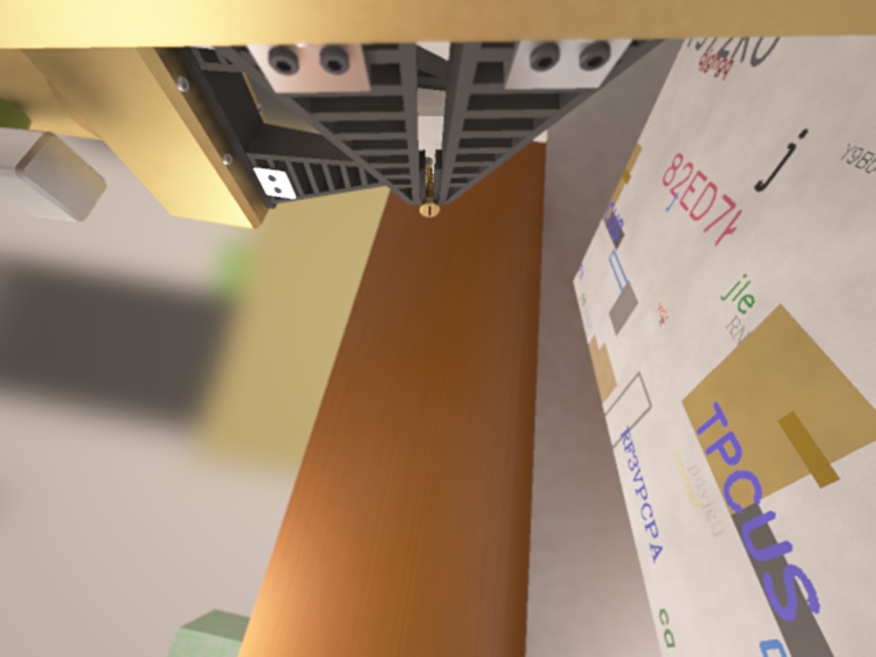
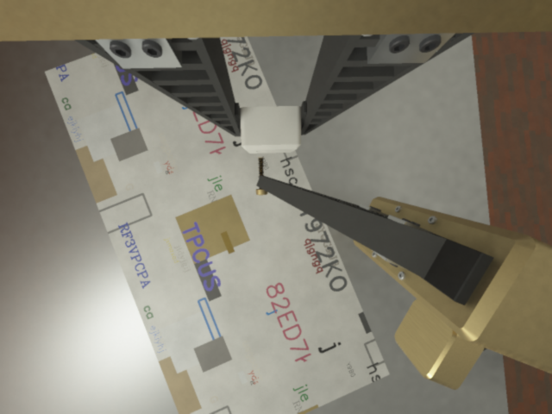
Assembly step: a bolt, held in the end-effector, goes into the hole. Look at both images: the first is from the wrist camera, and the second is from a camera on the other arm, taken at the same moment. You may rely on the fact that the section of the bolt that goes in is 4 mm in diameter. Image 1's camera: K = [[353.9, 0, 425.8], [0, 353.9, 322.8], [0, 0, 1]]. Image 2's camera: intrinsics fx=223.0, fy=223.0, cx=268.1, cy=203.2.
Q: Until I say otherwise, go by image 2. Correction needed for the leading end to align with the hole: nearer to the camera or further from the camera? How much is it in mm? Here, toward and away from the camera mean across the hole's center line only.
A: 0 mm
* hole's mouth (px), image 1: (427, 162)
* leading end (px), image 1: (428, 168)
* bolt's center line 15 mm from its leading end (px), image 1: (429, 195)
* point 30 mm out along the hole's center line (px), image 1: (429, 216)
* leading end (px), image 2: (260, 157)
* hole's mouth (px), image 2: (260, 151)
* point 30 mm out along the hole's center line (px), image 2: (262, 199)
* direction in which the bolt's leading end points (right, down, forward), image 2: [-0.02, -0.99, -0.16]
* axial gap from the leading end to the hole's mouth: 4 mm
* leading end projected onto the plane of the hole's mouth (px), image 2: (260, 151)
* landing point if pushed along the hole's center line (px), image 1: (427, 162)

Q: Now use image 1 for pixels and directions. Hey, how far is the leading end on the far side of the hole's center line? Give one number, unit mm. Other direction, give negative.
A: 0

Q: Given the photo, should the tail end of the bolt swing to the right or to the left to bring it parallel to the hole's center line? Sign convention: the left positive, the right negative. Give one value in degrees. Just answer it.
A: 0

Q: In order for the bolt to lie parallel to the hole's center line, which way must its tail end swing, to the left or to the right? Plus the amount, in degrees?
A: 0°
